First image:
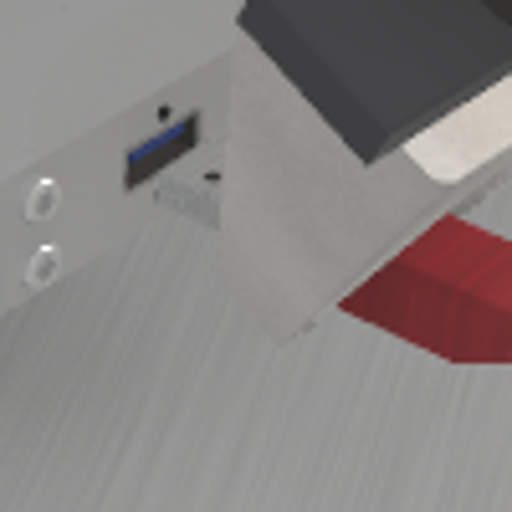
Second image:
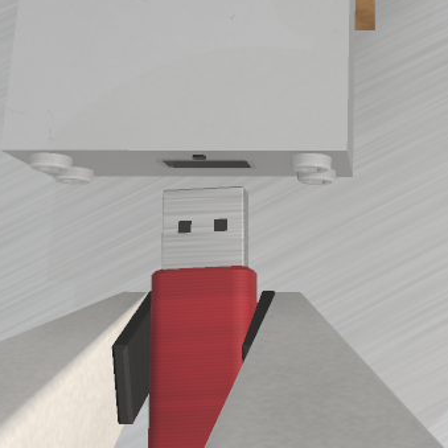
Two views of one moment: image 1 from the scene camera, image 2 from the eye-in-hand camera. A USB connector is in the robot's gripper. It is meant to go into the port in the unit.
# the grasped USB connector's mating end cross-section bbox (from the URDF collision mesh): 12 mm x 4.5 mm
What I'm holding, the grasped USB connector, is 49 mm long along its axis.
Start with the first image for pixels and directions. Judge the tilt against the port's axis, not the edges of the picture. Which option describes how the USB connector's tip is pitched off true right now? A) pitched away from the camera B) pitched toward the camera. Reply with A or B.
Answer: B
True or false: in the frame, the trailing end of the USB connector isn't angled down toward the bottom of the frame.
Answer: True
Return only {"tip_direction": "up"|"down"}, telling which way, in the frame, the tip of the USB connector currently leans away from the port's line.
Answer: {"tip_direction": "down"}
